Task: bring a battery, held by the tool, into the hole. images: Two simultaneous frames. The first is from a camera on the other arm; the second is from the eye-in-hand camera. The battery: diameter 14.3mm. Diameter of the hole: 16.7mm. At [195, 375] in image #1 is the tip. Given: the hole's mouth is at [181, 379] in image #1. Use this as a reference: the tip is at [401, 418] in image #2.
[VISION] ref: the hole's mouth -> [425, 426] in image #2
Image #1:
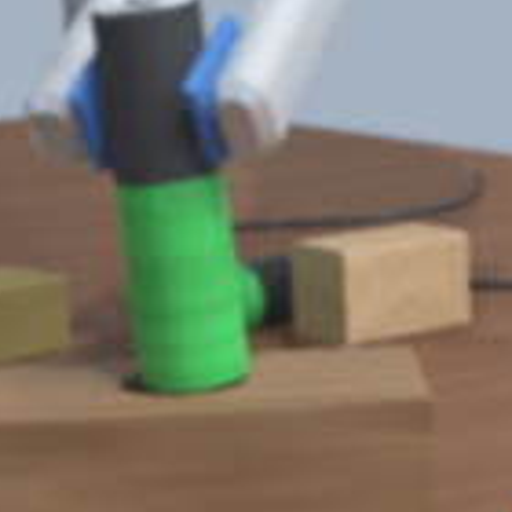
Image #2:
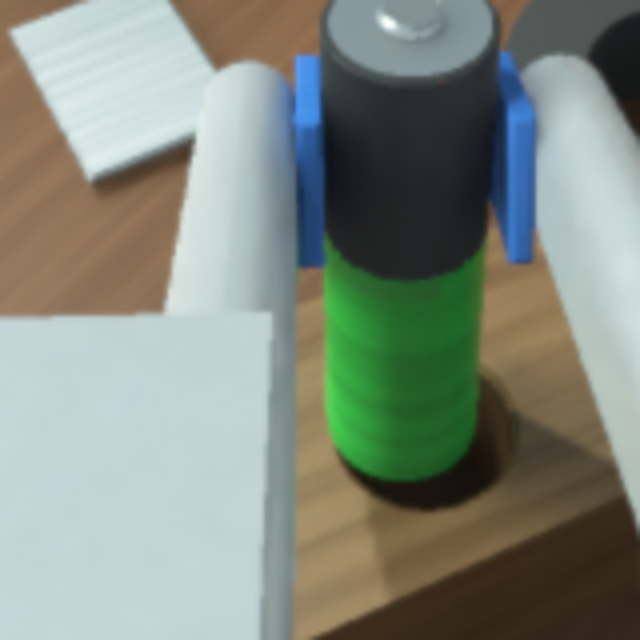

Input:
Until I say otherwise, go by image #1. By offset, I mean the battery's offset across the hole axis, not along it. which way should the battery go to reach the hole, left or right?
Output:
left
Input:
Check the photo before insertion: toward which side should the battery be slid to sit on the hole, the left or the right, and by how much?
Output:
The left, 1.9 mm
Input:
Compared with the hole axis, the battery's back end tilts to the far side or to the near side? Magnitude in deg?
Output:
near side, 4 degrees
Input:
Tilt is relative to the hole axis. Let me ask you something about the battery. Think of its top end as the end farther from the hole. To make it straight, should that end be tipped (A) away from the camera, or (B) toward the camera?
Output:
A
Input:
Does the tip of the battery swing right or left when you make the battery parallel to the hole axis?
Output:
left
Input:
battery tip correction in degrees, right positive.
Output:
-4
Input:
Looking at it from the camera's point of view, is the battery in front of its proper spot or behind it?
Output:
front
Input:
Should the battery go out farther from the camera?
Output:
Yes
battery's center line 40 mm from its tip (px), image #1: [155, 81]
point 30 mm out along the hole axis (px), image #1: [167, 159]
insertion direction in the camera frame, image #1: [0.07, 0.97, 0.22]
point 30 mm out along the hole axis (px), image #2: [424, 237]
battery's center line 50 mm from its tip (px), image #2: [410, 21]
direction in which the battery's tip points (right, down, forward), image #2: [0.01, 0.80, 0.60]
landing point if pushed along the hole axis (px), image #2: [401, 422]
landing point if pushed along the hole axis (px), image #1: [196, 381]
